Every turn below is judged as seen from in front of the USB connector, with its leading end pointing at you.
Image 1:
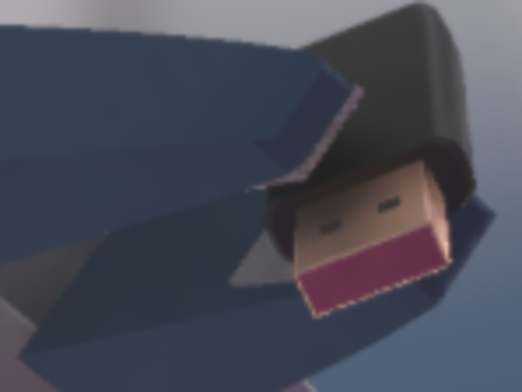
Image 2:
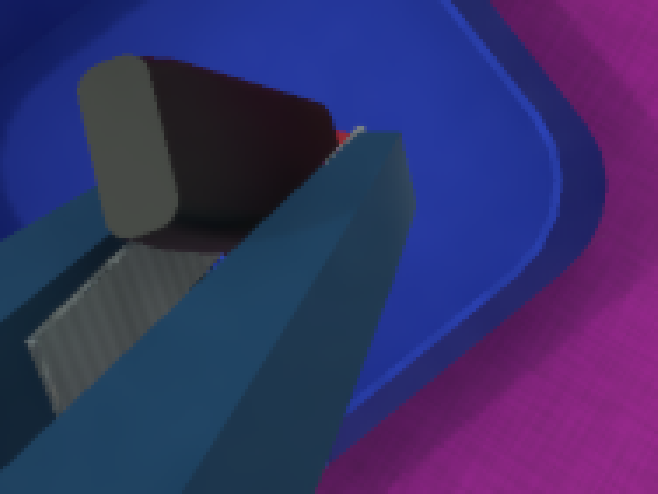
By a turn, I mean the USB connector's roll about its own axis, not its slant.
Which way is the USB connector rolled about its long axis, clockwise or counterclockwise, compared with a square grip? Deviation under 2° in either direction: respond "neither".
Clockwise
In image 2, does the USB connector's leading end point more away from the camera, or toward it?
Away
